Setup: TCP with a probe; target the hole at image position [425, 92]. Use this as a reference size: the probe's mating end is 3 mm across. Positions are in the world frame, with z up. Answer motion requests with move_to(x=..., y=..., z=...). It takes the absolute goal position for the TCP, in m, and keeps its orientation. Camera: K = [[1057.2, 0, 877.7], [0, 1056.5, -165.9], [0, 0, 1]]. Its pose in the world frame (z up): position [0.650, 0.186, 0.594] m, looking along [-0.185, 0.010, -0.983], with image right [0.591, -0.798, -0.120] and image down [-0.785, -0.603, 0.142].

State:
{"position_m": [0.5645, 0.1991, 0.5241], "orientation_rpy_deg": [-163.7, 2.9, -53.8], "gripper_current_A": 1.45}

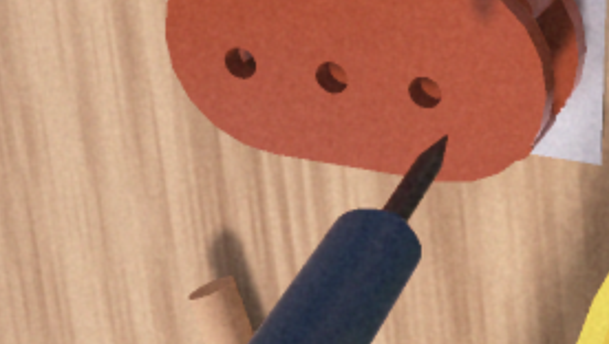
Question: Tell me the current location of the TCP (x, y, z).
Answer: [0.5645, 0.1991, 0.5241]

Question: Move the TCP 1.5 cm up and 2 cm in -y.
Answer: move_to(x=0.5645, y=0.1791, z=0.5391)

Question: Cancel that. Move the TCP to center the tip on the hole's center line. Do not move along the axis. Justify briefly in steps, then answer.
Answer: Now at [0.5645, 0.1991, 0.5241]
Move by [-0.0045, 0.0066, -0.0001]
x: 0.5645 - 0.0045 = 0.5600
y: 0.1991 + 0.0066 = 0.2057
z: 0.5241 - 0.0001 = 0.5240
Final answer: move_to(x=0.5600, y=0.2057, z=0.5240)
